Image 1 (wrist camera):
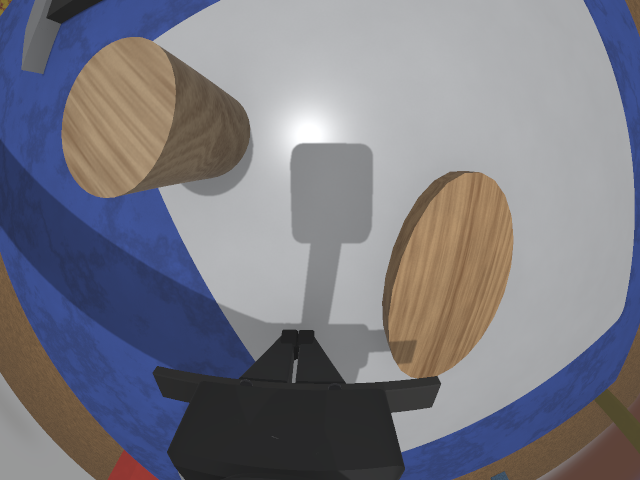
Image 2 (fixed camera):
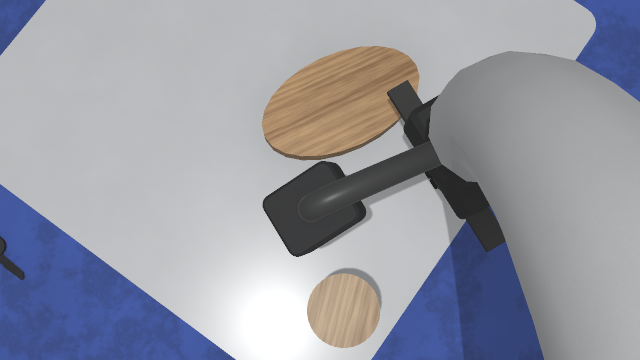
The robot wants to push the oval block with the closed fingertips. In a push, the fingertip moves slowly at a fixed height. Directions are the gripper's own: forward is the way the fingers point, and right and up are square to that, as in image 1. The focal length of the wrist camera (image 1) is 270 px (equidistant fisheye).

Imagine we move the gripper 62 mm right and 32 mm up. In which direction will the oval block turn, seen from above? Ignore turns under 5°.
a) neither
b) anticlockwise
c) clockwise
c
